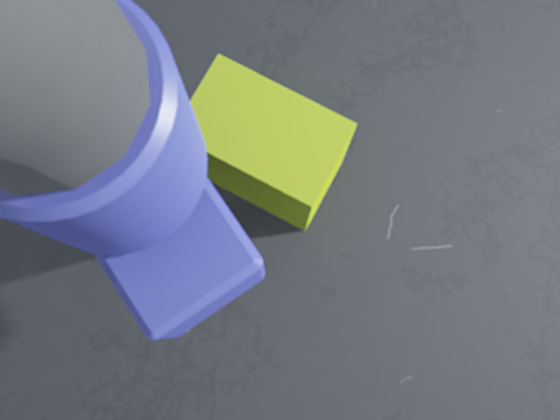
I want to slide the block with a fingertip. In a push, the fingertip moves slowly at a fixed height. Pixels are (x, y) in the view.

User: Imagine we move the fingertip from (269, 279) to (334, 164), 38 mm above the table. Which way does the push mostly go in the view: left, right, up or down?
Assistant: up

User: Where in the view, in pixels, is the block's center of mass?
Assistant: (265, 149)

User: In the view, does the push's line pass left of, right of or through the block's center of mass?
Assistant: Right of it

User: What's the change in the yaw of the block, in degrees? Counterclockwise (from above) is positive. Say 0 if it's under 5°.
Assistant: 44
